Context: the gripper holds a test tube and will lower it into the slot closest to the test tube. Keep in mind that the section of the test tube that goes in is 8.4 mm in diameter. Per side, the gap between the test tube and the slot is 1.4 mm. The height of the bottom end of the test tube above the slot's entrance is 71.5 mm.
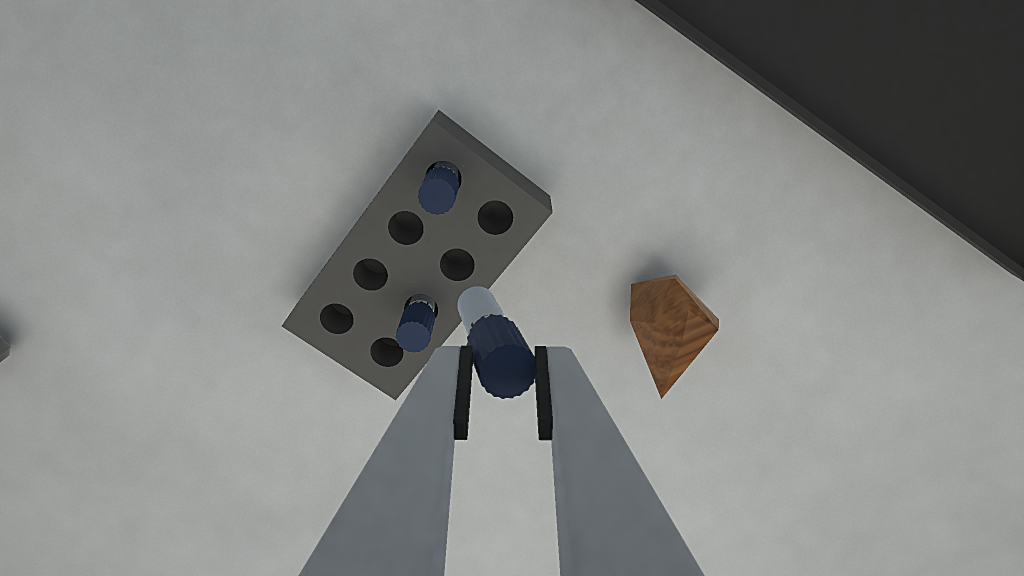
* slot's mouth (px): x=495, y=217
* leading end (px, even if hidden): x=475, y=303
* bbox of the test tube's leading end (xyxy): [458, 286, 492, 319]
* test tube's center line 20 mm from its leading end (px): x=492, y=337
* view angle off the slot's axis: 17°
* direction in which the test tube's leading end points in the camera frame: [-0.21, -0.32, 0.93]
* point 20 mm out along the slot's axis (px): x=493, y=238
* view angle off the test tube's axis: 22°
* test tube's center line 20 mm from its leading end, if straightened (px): x=470, y=344
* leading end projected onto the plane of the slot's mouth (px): x=488, y=209
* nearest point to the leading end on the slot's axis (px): x=485, y=314
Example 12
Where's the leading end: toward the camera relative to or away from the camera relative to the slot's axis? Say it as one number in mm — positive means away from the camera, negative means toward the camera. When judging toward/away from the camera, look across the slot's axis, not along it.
-2.4
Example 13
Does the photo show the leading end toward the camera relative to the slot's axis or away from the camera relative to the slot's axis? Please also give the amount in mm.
toward, 2.4 mm
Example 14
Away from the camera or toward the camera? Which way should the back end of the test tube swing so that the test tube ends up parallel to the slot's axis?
away
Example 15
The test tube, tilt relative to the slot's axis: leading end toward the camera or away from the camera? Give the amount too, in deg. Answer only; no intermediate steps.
away, 5°
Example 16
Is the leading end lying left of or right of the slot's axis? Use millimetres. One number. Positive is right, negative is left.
-2.5
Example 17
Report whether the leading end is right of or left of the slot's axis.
left
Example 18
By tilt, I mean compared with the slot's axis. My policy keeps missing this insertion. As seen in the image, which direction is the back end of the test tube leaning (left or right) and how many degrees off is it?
Right, 12 degrees
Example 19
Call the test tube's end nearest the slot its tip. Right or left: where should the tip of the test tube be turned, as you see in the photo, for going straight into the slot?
right
